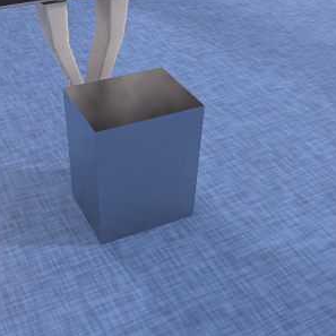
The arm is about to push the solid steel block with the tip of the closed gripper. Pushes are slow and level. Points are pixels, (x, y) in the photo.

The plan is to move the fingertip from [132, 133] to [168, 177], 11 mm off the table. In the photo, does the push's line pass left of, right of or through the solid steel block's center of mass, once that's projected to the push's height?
Right of it

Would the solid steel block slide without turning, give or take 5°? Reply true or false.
false
